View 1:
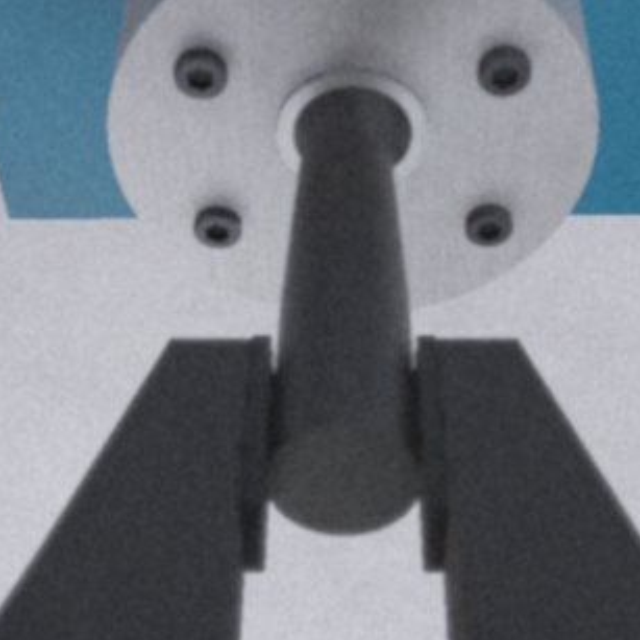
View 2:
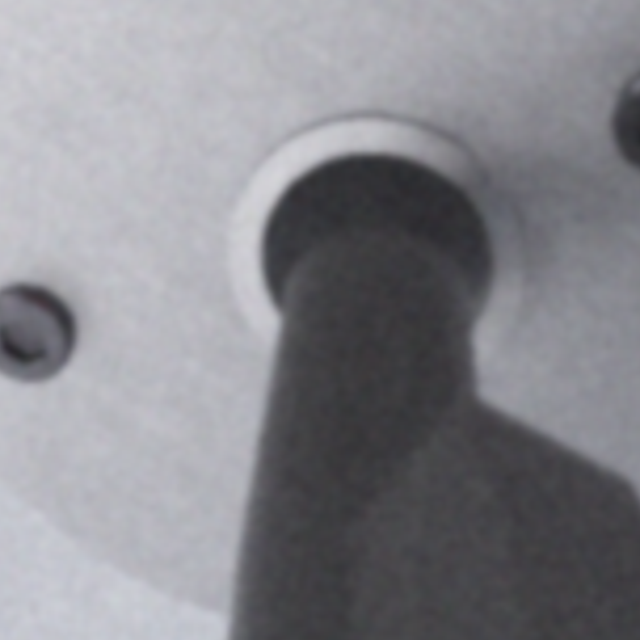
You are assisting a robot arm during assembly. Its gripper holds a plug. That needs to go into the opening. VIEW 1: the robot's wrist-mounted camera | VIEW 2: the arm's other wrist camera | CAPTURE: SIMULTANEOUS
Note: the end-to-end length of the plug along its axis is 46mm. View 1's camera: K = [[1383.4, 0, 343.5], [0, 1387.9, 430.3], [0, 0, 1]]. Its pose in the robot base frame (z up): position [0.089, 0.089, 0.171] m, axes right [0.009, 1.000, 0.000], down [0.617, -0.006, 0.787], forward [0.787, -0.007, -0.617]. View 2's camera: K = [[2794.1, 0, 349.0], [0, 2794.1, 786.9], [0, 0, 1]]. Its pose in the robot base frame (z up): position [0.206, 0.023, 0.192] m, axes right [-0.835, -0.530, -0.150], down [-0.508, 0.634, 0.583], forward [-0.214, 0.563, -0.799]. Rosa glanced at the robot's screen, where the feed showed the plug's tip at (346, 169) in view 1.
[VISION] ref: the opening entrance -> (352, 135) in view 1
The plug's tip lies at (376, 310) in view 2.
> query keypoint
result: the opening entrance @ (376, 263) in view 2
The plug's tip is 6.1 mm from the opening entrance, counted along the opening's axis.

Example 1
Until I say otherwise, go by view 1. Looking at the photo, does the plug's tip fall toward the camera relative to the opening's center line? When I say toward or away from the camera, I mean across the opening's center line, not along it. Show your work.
View 1: tip at (346, 169), opening at (352, 135)
View 2: tip at (376, 310), opening at (376, 263)
Let g be the gap along the axis, d the offset away from view 1's camera, and s the offset to the right in view 1
s ≈ -0.7 mm
In view 1 it looks 3.5 mm out along the axis: 0.64 g + 0.77 d = 3.5
In view 2 it looks 0.8 mm across the axis (right is positive): -0.96 d - 0.28 s = 0.8
Solving: g = 6.2 mm, d = -0.6 mm
Answer: yes

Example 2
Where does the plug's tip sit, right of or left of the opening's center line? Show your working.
Tip at (346, 169), opening at (352, 135)
Gap along the axis ≈ 6.1 mm
Pushed straight in, it lands at (346, 130)
Its miss has a component of 6.6 px left
Scale that way ≈ 9.29 px/mm
Offset = 6.6 / 9.29 = 0.7 mm
Answer: left

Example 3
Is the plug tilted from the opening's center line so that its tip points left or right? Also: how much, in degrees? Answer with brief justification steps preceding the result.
Tip at (346, 169)
30 mm back along its center line: (344, 356)
If it were straight, that would be at (346, 390)
The difference has a component of 1.6 px left
At about 11.08 px/mm, that's 1.6 / 11.08 = 0.1 mm
Its back end leans asin(0.1 / 30) = 0° that way
Answer: 0°

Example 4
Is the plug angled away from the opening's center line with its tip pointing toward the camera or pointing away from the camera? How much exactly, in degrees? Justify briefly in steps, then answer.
Tip at (346, 169)
30 mm back along its center line: (344, 356)
If it were straight, that would be at (346, 390)
The difference has a component of 30.6 px toward the camera
At about 7.22 px/mm, that's 30.6 / 7.22 = 4.2 mm
Its back end leans asin(4.2 / 30) = 8° that way, so its tip points away from the camera
Answer: away, 8°

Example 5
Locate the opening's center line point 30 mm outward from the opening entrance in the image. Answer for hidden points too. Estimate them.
(353, 344)

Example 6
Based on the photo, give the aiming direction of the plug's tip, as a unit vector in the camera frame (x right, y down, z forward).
[0.01, -0.69, 0.72]

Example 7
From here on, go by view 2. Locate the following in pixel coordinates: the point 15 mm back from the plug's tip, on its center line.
(370, 470)

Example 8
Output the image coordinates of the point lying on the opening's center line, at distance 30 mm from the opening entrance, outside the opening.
(283, 546)

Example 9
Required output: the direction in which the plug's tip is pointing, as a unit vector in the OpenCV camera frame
[0.03, -0.65, 0.76]

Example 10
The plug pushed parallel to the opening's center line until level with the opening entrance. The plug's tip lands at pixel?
(392, 260)

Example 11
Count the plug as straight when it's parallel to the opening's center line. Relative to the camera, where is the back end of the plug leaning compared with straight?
Away from the camera

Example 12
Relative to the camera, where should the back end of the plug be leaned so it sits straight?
Toward the camera
